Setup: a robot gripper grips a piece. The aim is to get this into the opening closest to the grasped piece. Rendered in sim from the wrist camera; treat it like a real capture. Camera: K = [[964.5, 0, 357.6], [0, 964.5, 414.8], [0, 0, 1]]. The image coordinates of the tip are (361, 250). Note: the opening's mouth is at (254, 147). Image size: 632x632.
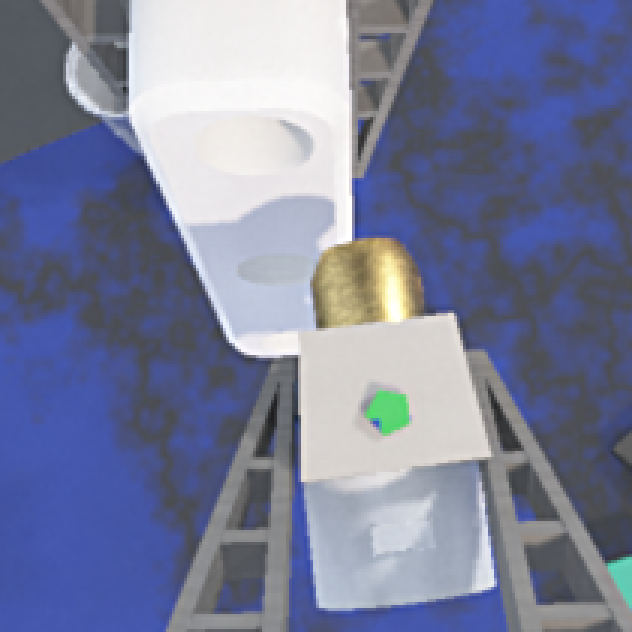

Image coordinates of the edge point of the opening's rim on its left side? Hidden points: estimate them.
(193, 148)
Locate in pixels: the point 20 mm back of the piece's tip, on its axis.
(380, 397)
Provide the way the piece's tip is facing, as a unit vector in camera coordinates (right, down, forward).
[-0.13, -0.99, 0.09]
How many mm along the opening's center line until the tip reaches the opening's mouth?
13.2 mm
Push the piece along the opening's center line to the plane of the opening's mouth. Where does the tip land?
(357, 158)
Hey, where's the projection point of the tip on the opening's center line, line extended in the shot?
(256, 241)
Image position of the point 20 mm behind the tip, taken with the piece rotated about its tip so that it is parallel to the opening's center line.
(367, 395)
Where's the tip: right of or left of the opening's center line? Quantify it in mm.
right, 13.8 mm
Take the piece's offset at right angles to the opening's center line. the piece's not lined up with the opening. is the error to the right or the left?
to the right
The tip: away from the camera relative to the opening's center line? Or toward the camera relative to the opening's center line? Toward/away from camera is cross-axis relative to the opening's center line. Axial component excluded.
away
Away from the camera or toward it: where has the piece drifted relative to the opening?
Away from it
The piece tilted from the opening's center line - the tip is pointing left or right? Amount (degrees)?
left, 5°
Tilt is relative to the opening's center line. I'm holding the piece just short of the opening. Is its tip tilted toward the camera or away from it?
Toward the camera.
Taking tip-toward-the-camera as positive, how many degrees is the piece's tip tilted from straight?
7 degrees
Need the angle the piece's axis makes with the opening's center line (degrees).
8°
